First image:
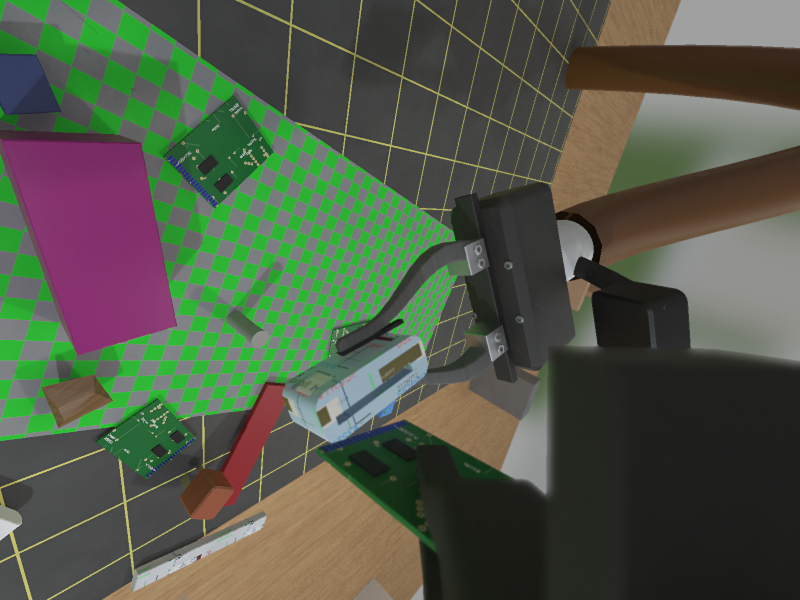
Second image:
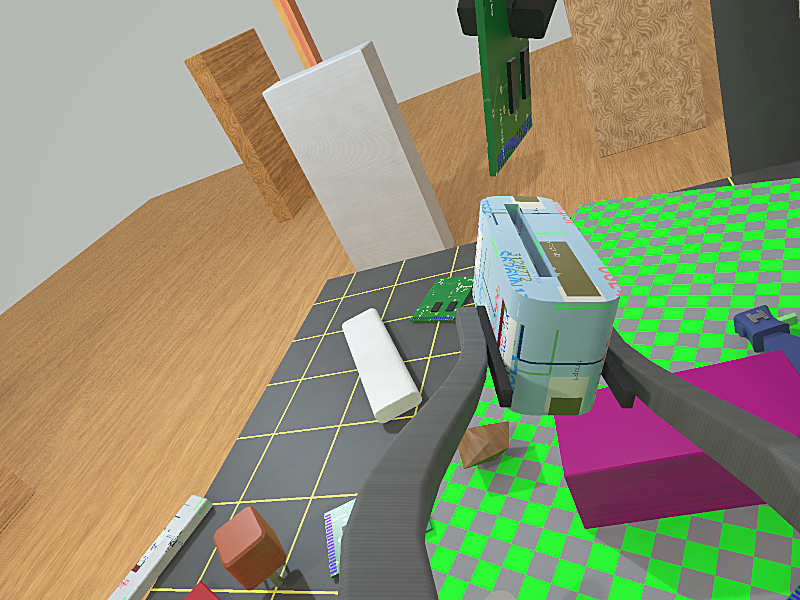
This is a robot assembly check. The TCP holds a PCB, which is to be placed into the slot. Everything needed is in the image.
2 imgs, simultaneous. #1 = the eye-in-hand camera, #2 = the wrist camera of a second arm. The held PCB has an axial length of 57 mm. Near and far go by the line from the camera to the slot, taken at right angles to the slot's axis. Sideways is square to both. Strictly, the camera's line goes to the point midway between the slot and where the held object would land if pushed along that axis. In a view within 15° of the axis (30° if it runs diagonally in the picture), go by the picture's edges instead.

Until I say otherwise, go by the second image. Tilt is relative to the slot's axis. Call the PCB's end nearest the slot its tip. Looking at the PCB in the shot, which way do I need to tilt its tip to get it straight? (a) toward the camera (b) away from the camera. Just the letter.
a
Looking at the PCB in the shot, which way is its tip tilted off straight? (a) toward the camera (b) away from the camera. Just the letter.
b
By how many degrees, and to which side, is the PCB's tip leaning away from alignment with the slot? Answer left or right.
10 degrees, right
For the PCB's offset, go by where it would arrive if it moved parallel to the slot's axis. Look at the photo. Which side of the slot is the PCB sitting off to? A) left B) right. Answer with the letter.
A
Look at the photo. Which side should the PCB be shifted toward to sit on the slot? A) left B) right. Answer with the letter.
B
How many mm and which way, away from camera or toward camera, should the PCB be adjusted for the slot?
19.3 mm toward the camera.
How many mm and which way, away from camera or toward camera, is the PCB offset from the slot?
19.3 mm away from the camera.
